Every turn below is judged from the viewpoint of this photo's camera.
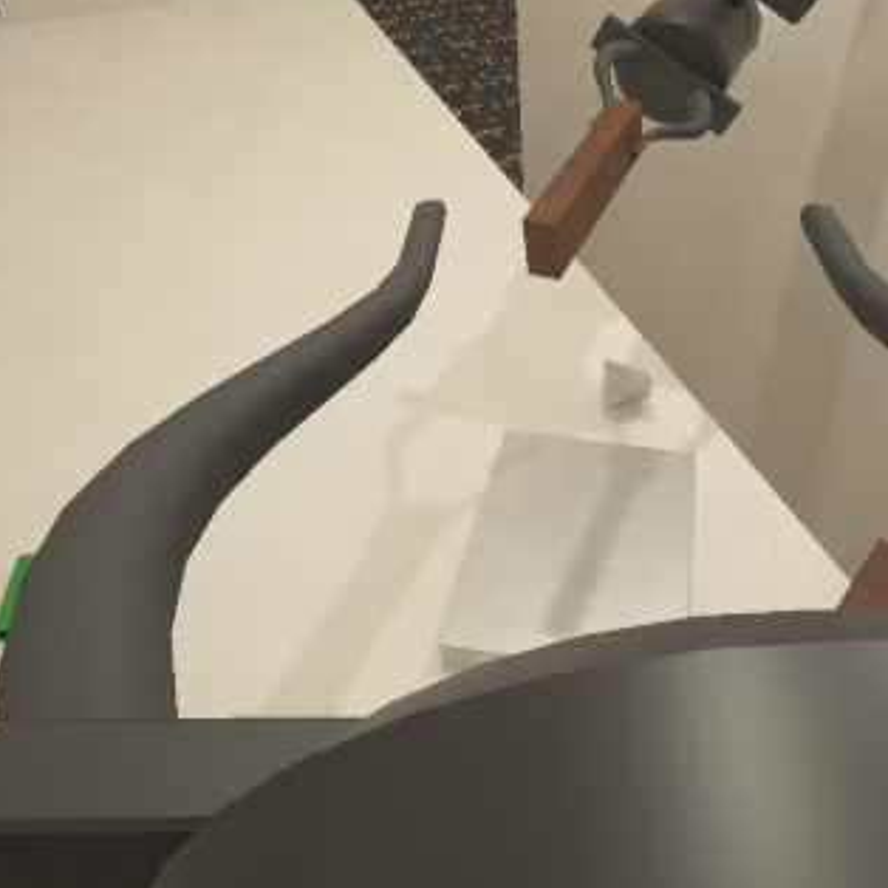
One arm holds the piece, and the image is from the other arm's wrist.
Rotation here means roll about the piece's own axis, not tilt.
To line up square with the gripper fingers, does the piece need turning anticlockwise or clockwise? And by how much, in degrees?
31° clockwise
